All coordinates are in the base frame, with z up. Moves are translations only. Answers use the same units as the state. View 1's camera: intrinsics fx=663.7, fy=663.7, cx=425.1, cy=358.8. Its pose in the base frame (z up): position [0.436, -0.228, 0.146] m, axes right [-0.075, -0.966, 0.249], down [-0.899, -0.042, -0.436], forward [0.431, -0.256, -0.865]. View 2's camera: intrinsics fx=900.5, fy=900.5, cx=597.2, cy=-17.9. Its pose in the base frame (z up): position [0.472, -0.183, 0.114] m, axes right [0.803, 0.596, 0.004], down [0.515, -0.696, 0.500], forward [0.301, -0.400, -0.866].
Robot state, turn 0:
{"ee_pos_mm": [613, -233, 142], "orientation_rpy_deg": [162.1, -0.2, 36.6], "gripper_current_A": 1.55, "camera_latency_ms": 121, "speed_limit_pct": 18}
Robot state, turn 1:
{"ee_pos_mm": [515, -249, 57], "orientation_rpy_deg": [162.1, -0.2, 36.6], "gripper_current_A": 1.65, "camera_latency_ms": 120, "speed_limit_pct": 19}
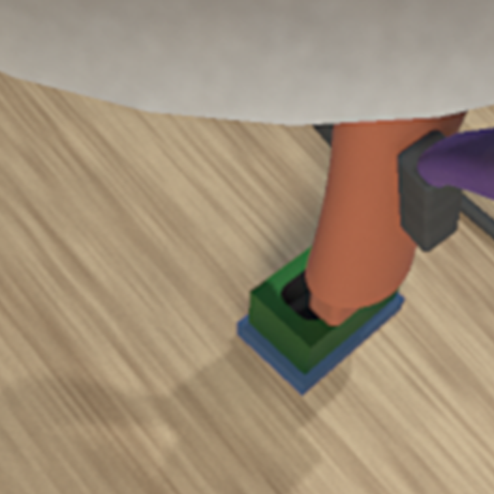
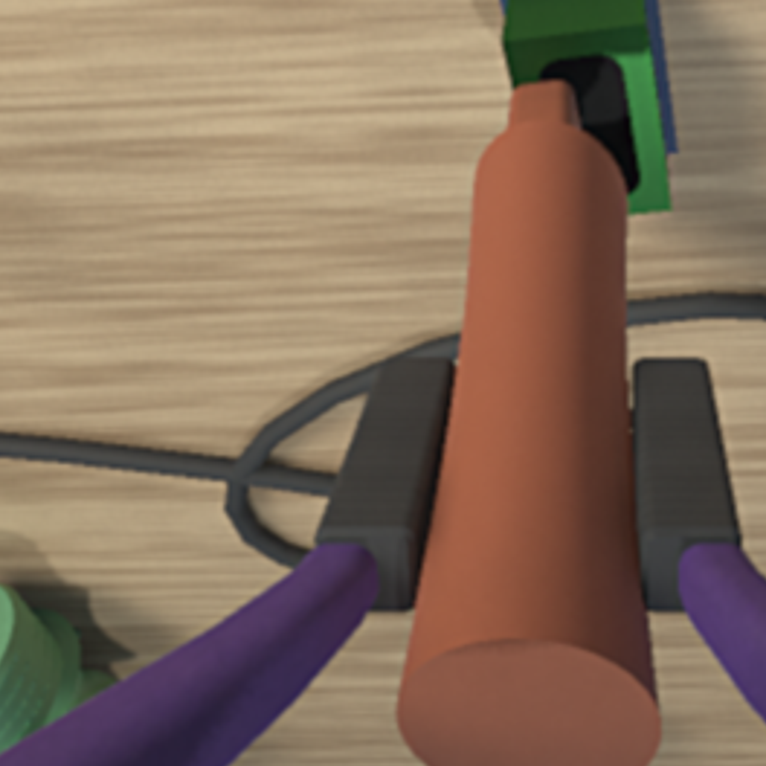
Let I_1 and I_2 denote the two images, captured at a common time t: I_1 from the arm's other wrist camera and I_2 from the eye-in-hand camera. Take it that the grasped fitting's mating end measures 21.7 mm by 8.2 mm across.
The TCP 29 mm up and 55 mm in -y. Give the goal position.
[515, -304, 86]
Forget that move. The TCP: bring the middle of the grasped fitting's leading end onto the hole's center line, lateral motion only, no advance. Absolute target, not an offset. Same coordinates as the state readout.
[518, -244, 57]
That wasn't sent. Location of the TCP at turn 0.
[613, -233, 142]
